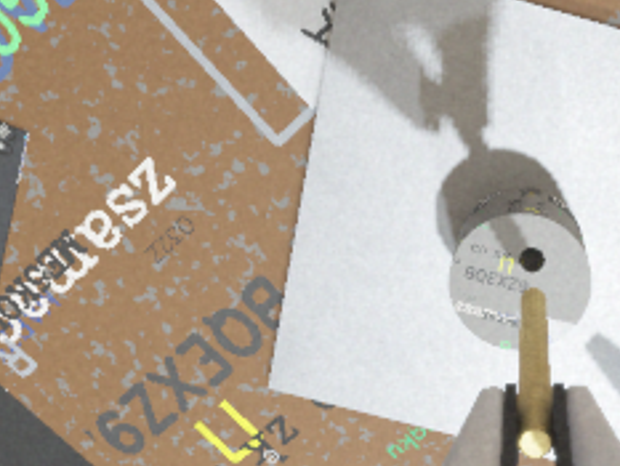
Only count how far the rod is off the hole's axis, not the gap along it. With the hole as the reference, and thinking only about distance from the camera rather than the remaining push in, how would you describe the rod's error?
Further from the camera than the target
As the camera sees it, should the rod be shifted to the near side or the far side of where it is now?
the near side
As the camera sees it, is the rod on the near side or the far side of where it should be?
the far side
